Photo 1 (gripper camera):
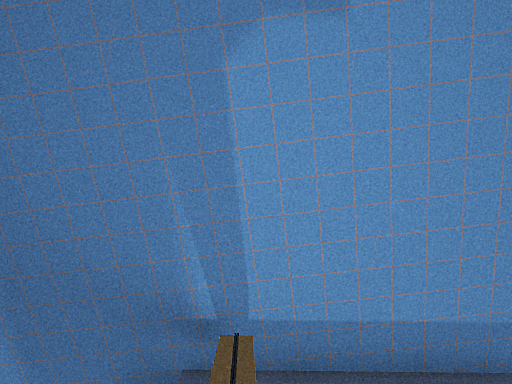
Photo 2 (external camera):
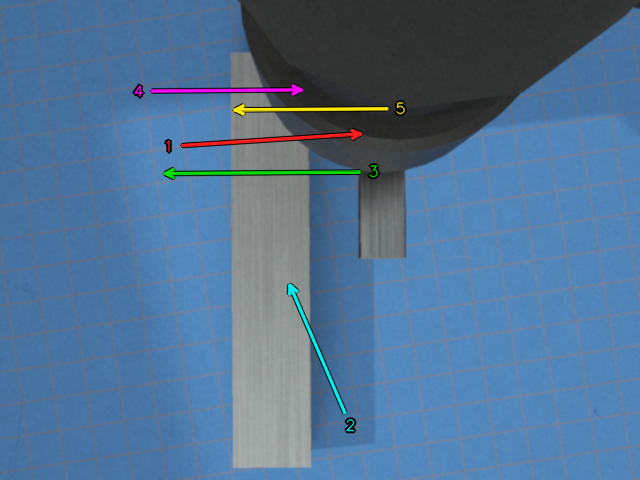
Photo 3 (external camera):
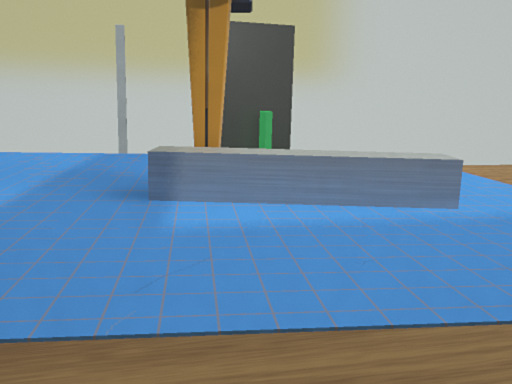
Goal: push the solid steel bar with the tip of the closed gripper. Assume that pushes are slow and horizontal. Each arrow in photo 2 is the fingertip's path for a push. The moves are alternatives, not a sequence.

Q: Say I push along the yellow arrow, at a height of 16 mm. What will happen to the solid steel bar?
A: It slides, and turns counterclockwise by about 20° (seen from above).

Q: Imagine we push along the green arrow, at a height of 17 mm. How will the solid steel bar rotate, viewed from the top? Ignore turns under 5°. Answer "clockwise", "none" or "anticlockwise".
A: anticlockwise
